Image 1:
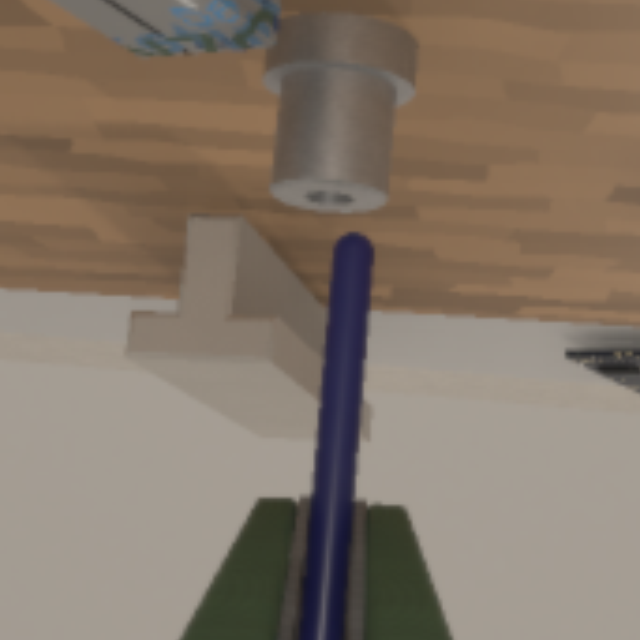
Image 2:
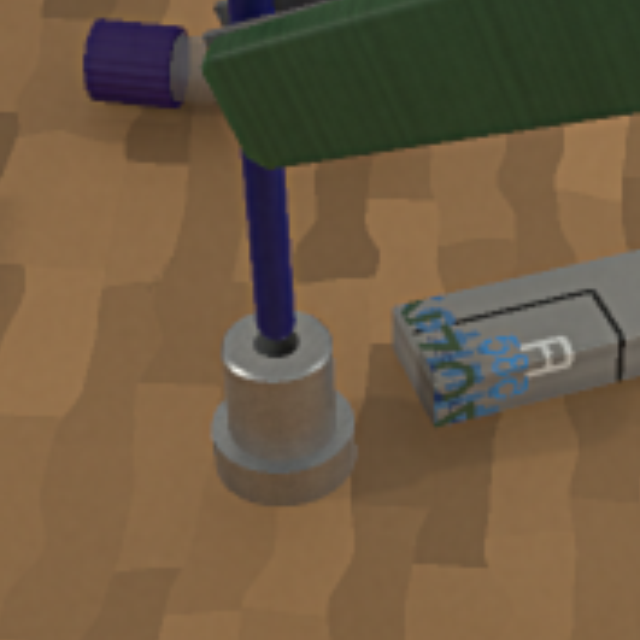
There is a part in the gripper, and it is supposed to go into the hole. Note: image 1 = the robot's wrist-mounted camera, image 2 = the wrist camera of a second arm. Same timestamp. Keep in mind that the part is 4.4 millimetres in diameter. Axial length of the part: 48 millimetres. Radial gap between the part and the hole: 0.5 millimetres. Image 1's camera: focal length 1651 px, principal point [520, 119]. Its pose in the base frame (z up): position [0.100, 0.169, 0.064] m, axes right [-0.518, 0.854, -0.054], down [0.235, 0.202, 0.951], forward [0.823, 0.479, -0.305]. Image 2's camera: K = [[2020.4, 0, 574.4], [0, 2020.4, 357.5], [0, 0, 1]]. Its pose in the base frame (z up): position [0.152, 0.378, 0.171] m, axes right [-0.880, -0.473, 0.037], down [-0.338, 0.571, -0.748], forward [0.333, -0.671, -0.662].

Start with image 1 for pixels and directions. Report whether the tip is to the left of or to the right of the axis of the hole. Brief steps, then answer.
Tip at [355, 232], hole at [328, 198]
Gap along the axis ≈ 3.8 mm
Pushed straight in, it lands at [358, 198]
Its miss has a component of 29.4 px to the right
Scale that way ≈ 9.32 px/mm
Offset = 29.4 / 9.32 = 3.2 mm
Final answer: right
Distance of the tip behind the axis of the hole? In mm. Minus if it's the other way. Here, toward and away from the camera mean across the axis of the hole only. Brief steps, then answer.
Image 1: tip at [355, 232], hole at [328, 198]
Image 2: tip at [276, 335], hole at [276, 342]
Let g be the gap along the axis, d the offset away from image 1's camera, and s the offset to the right in image 1
s ≈ 3.2 mm
In image 1 it looks 3.5 mm out along the axis: 0.97 g + 0.25 d = 3.5
In image 2 it looks 0.1 mm across the axis (right is positive): -0.97 d - 0.23 s = 0.1
Solving: g = 3.8 mm, d = -0.9 mm
Final answer: -0.9
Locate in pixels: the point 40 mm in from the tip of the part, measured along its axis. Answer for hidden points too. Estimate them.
[322, 623]
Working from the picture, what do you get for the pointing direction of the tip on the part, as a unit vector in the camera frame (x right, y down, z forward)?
[0.05, -0.95, 0.31]
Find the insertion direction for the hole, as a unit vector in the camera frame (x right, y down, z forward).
[0.05, -0.95, 0.31]
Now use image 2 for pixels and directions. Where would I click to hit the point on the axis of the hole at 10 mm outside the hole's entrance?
[271, 274]
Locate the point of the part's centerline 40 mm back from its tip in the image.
[252, 30]
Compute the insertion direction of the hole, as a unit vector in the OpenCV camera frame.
[-0.04, 0.75, 0.66]
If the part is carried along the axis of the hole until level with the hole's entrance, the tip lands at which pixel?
[279, 361]
